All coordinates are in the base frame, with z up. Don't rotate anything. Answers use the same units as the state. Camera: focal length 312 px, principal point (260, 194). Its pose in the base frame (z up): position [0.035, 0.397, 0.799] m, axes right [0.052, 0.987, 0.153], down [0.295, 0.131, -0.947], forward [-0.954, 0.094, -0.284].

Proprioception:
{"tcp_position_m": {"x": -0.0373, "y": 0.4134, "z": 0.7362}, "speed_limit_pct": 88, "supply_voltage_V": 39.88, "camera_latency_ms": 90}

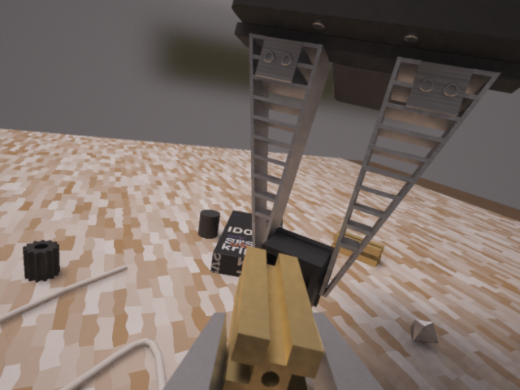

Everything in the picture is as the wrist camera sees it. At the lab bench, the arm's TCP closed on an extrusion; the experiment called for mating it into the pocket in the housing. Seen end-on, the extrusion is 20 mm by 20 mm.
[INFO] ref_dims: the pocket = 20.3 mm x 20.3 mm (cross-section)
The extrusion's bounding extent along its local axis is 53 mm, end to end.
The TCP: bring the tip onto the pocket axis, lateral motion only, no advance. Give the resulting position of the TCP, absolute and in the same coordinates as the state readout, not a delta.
{"x": -0.0343, "y": 0.4186, "z": 0.7321}

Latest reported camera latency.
90 ms
